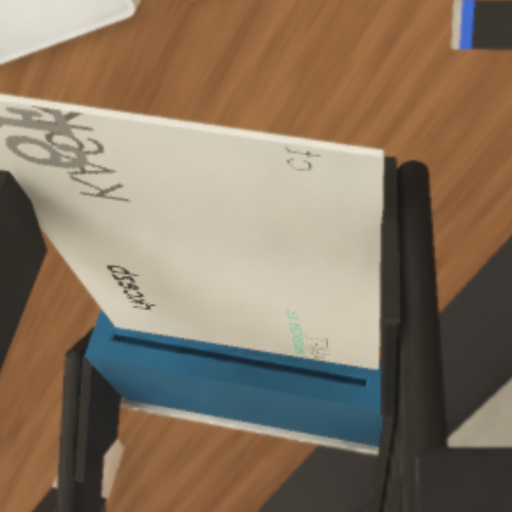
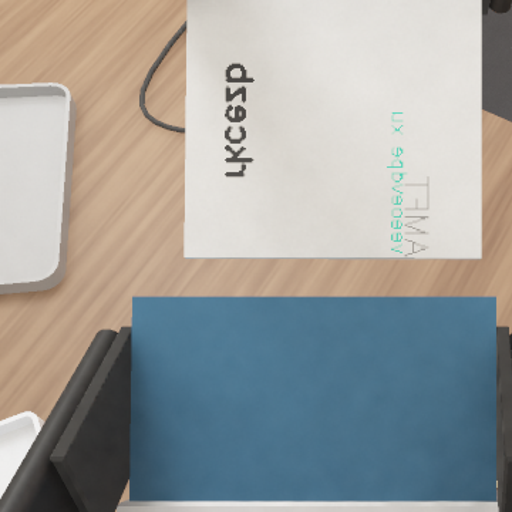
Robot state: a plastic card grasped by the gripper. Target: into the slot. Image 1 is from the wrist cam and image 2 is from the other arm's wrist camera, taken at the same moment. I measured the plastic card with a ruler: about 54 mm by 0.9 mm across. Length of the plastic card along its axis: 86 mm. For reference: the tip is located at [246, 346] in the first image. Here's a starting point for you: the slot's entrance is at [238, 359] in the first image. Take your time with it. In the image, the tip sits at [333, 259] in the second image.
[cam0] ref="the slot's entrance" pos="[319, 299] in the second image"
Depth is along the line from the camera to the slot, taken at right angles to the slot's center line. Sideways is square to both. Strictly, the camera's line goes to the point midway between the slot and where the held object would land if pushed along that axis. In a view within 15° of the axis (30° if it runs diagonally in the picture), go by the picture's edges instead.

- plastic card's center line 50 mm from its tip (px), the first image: [206, 244]
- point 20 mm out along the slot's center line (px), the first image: [224, 327]
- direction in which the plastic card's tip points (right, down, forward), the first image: [-0.01, 0.48, 0.88]
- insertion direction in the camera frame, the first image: [-0.01, 0.48, 0.88]
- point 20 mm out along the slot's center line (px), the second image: [320, 189]
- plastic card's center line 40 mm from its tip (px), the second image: [334, 42]
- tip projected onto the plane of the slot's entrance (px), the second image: [333, 299]
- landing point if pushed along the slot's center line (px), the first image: [250, 357]

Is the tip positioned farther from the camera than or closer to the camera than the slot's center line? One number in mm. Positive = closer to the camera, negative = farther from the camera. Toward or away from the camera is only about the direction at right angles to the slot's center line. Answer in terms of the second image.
0

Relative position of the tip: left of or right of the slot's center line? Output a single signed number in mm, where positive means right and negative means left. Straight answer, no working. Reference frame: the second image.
2

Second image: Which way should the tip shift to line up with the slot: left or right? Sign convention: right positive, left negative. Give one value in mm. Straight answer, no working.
-2

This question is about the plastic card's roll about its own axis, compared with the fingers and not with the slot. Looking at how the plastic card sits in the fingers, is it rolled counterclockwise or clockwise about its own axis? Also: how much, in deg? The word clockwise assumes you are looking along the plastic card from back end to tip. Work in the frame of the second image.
clockwise, 9 degrees

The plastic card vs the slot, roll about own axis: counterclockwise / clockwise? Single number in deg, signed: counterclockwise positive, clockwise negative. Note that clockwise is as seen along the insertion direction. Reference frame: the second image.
1
